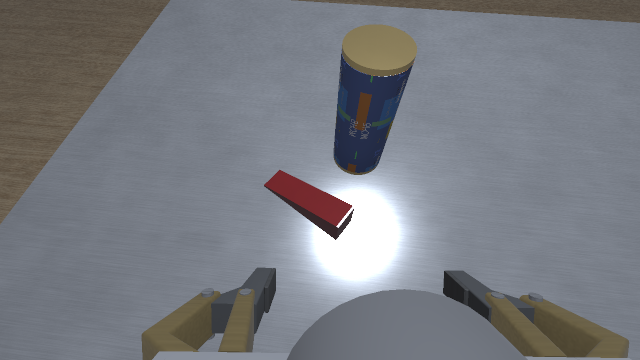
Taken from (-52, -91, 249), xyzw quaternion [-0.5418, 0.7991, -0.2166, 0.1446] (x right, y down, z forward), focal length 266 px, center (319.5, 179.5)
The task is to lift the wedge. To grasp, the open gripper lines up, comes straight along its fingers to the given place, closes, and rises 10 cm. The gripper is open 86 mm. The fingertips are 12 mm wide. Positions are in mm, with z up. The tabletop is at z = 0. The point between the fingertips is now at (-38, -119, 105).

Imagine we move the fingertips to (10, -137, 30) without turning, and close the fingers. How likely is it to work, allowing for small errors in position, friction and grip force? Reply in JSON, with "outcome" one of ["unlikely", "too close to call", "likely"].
{"outcome": "unlikely"}

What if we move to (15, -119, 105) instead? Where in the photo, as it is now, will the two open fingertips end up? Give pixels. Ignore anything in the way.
(250, 195) and (392, 196)

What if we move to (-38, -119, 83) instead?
(281, 285) and (428, 287)
